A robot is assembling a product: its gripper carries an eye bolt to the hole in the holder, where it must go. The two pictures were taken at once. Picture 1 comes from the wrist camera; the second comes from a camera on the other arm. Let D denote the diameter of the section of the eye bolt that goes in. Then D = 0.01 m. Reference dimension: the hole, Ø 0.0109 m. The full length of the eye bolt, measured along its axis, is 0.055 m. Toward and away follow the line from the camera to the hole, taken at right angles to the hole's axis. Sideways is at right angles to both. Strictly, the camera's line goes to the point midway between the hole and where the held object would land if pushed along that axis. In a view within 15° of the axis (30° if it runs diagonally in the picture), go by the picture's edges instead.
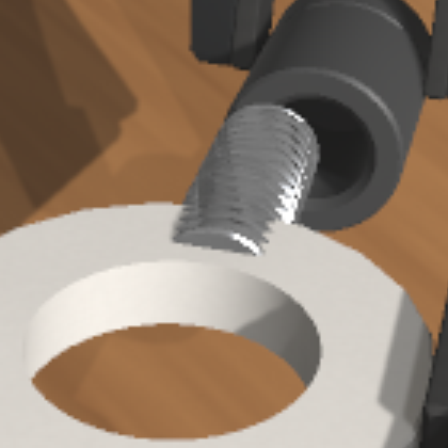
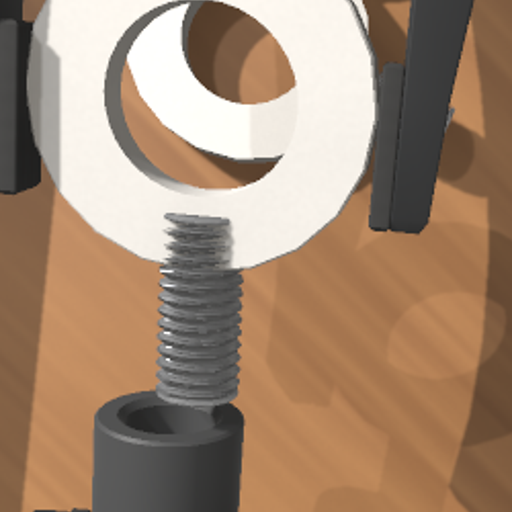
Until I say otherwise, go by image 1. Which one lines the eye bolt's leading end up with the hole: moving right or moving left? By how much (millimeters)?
Right, 3.9 mm
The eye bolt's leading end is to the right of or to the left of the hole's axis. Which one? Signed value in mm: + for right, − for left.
-3.9
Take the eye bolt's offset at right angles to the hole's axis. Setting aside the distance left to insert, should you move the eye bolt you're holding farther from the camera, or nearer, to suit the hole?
Farther
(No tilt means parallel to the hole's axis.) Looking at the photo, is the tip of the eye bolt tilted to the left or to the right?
To the left.
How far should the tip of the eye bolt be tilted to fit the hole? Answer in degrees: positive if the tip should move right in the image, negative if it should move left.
+2°
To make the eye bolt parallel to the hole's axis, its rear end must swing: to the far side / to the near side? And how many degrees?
Near side, 1 degree
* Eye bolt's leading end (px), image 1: [268, 147]
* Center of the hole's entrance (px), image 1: [311, 153]
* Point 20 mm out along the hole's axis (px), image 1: [264, 260]
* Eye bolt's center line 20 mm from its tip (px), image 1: [219, 265]
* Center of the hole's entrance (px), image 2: [170, 414]
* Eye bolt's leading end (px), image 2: [197, 394]
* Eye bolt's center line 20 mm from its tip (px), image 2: [203, 231]
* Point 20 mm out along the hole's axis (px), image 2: [177, 256]
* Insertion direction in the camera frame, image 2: [-0.11, 0.96, 0.27]
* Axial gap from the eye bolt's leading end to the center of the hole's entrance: 3.7 mm
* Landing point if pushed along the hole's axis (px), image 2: [196, 423]
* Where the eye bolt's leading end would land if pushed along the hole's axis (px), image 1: [276, 130]
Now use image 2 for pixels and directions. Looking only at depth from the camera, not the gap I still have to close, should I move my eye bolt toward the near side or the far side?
Toward the far side.
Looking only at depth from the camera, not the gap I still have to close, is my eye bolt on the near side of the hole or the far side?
It's on the near side.
